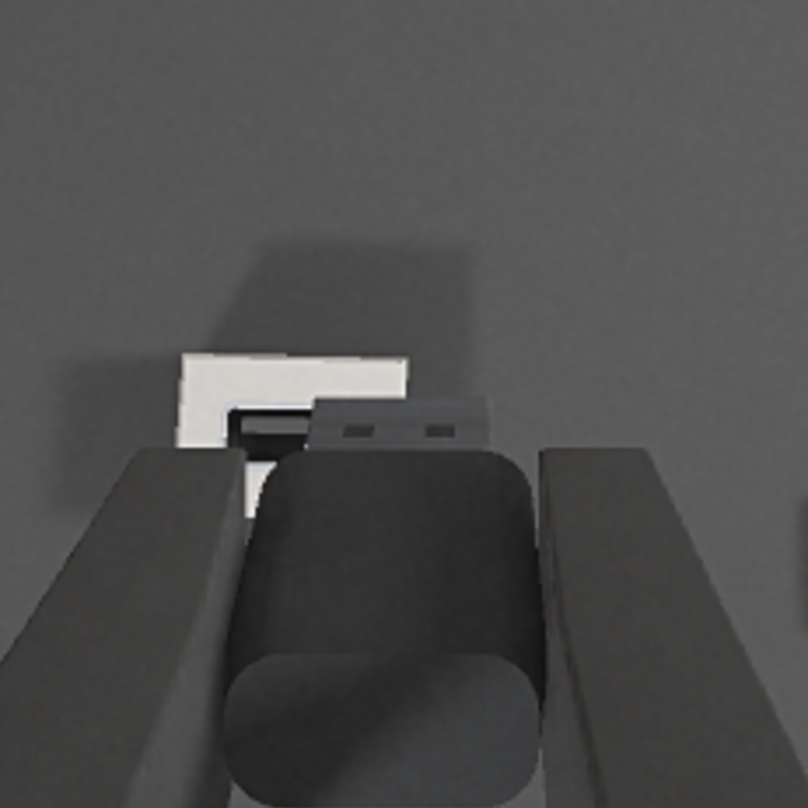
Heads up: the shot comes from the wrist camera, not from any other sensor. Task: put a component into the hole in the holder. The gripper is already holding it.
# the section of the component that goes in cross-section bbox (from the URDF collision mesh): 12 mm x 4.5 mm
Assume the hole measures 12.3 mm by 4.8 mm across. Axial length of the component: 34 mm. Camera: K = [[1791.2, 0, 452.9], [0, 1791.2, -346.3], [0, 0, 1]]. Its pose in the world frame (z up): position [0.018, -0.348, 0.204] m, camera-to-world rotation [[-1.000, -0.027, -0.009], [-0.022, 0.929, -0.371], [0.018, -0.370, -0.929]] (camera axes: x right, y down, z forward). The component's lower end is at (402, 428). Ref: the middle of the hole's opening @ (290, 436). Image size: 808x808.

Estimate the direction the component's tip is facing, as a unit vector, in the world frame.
[-0.01, -0.37, -0.93]
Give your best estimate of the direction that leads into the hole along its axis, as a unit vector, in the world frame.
[0.00, 0.00, -1.00]
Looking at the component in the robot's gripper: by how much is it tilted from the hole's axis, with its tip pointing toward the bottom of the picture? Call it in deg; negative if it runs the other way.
-22
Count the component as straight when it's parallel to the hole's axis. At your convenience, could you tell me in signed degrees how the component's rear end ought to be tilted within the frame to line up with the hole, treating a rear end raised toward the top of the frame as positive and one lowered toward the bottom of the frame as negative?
+22°
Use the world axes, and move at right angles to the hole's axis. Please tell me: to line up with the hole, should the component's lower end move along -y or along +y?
+y
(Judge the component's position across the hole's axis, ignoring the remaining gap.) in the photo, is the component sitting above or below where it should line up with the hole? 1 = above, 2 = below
1
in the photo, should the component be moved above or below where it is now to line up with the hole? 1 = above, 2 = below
2
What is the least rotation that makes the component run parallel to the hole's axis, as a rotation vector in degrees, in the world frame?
[22, -1, 0]
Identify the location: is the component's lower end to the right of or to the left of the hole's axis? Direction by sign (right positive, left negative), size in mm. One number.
11.2
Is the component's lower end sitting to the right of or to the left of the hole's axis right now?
right
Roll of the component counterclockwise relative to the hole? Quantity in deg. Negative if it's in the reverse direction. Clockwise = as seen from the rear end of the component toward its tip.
1
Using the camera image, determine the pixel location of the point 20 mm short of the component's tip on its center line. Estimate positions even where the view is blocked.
(391, 580)
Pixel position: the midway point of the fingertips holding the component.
(392, 584)
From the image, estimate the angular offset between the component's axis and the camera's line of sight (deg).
23
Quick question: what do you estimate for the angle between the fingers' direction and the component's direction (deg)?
0
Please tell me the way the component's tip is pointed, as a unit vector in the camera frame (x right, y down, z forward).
[0.00, 0.00, 1.00]
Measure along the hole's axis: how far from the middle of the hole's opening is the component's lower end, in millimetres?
Can't tell exactly from nearly end-on: roughly 46 to 66 mm. A side view would help.
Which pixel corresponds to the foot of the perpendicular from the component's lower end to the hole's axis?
(234, 466)
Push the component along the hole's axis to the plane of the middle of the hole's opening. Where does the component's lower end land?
(406, 410)
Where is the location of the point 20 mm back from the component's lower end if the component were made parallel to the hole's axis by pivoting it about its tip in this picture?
(399, 439)
